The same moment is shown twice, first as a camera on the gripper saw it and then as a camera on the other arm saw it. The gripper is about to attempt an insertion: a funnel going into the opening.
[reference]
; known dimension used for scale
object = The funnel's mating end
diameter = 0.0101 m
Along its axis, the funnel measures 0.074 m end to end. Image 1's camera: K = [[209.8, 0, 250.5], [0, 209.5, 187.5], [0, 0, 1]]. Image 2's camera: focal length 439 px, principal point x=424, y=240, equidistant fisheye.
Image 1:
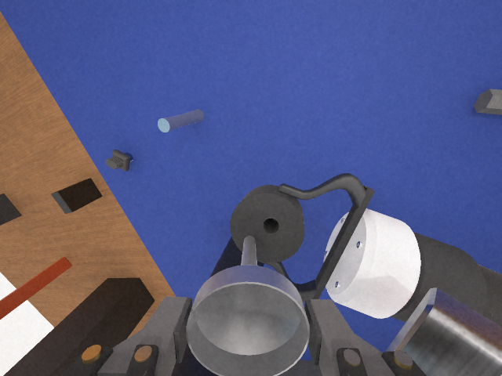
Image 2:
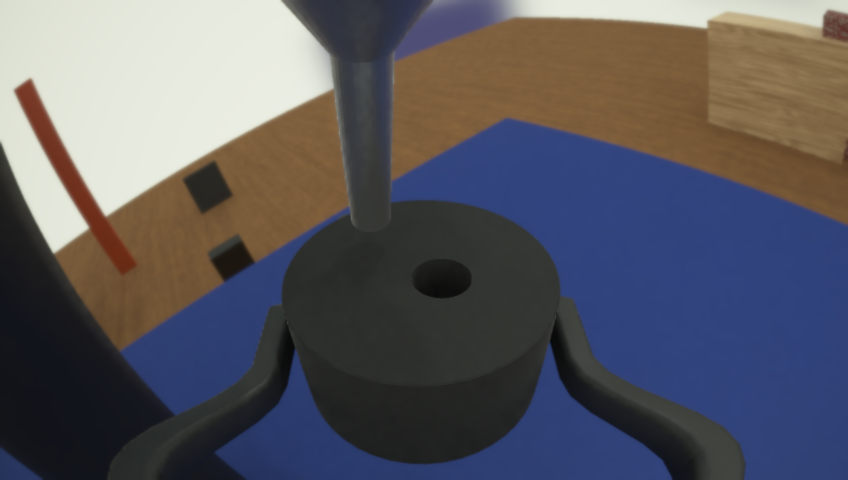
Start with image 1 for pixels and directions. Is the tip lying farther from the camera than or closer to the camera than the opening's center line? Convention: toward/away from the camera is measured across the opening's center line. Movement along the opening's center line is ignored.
farther

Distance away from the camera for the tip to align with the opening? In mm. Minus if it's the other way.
-13.8

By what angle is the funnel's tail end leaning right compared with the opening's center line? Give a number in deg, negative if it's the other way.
+11

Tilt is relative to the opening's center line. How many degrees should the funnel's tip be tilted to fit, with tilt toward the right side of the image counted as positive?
11°
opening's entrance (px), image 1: x=271, y=225
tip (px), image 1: x=249, y=240
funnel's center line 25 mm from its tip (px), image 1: x=249, y=260
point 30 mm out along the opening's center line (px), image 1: x=265, y=245
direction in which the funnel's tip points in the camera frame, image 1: [0.00, -0.24, 0.97]
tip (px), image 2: x=371, y=217
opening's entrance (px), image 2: x=441, y=277
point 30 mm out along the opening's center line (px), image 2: x=442, y=131
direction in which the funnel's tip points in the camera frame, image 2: [-0.04, 0.69, 0.72]
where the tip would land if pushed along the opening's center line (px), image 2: x=373, y=246
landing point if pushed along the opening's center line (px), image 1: x=251, y=236

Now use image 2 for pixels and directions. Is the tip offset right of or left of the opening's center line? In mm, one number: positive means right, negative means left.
-13.5

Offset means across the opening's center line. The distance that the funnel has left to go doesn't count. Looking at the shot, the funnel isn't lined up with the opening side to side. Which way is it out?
Left
